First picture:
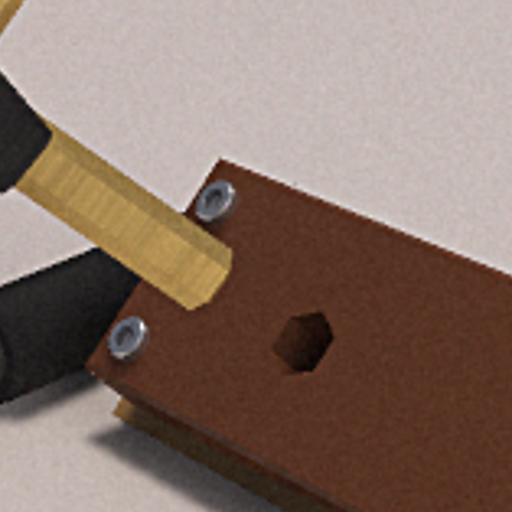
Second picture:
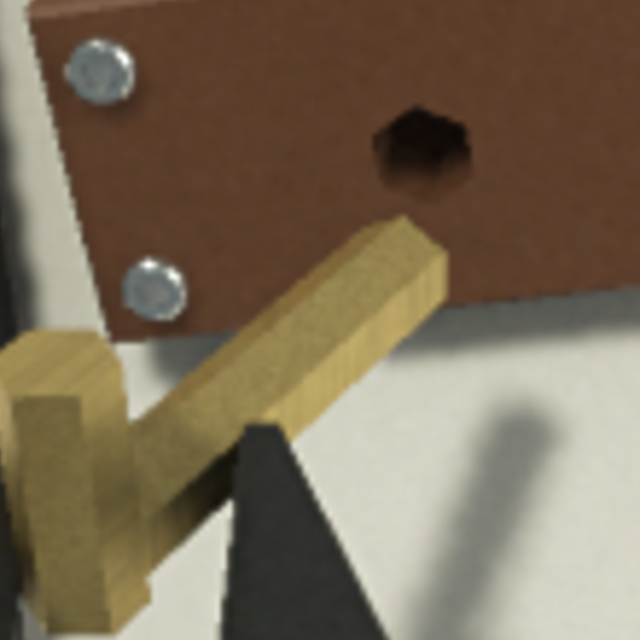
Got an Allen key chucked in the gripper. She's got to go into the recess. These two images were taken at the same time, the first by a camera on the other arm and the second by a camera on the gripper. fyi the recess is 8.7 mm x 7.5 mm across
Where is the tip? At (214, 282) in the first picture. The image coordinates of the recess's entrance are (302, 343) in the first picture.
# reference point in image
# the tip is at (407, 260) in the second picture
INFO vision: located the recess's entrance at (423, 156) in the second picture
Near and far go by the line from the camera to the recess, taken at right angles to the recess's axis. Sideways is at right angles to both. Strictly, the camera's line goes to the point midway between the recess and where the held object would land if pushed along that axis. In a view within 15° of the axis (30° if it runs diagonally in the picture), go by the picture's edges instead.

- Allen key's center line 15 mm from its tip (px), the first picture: (102, 204)
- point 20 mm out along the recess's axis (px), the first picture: (199, 258)
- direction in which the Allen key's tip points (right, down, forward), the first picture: [0.80, 0.54, 0.27]
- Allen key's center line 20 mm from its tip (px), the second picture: (250, 399)
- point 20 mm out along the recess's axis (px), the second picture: (399, 272)
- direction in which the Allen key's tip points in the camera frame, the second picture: [0.50, -0.42, 0.76]
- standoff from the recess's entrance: 16 mm
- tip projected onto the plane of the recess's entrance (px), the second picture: (426, 167)
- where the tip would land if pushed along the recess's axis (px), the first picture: (297, 351)

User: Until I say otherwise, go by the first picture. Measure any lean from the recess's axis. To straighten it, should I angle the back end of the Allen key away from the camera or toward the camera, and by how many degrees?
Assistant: Toward the camera, 25 degrees

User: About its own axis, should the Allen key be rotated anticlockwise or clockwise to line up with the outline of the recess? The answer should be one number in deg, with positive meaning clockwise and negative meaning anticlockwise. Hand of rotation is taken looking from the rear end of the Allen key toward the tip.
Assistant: -10

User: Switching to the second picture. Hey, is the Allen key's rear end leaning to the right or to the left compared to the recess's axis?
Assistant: left

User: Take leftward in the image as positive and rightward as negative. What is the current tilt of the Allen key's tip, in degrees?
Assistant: -24°
